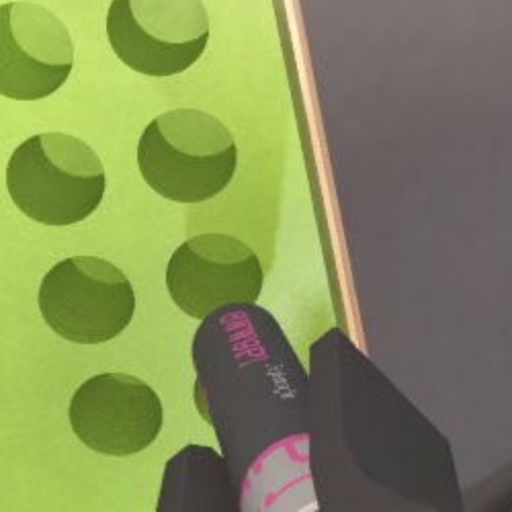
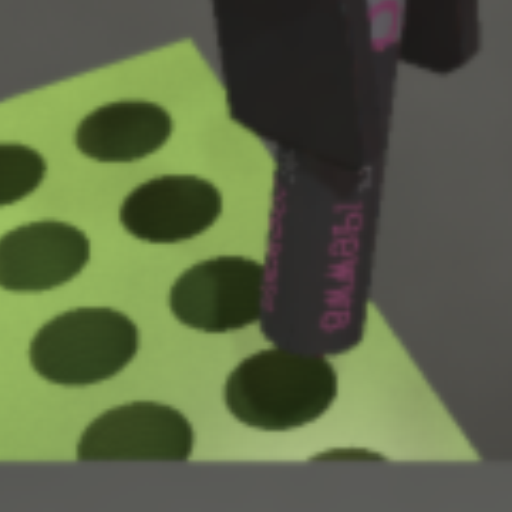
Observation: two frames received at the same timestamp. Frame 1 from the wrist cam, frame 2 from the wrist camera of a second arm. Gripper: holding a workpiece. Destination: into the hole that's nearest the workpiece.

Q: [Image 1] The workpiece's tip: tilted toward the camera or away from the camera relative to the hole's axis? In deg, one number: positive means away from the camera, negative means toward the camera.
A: 11
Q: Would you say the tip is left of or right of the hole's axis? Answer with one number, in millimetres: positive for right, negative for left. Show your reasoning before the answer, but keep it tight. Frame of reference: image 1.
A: Tip at x=237, y=346, hole at x=214, y=278
Gap along the axis ≈ 10.2 mm
Pushed straight in, it lands at x=242, y=303
Its miss has a component of 32.0 px right
Scale that way ≈ 8.23 px/mm
Offset = 32.0 / 8.23 = 3.9 mm
Final answer: 3.9
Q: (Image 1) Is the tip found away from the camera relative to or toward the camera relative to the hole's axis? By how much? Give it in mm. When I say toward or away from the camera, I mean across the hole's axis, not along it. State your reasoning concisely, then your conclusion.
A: Image 1: tip at x=237, y=346, hole at x=214, y=278
Image 2: tip at x=311, y=330, hole at x=280, y=387
Let g be the gap along the axis, d the offset away from image 1's camera, and s the offset to the right in image 1
s ≈ 3.9 mm
In image 1 it looks 6.9 mm out along the axis: 0.45 g + 0.89 d - 0.03 s = 6.9
In image 2 it looks 5.1 mm out along the axis: 0.7 g - 0.71 d - 0.03 s = 5.1
Solving: g = 10.2 mm, d = 2.7 mm
Final answer: Away, 2.7 mm
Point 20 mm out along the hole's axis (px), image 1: x=197, y=366
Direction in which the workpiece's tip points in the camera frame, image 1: [-0.22, -0.08, 0.97]
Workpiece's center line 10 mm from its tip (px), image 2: x=320, y=242
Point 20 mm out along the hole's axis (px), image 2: x=260, y=242
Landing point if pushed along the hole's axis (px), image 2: x=320, y=402
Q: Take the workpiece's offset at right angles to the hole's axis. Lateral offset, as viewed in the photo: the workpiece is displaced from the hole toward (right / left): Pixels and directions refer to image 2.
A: Right
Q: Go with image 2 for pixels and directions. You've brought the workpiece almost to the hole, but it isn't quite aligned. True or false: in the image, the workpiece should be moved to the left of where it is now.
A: True
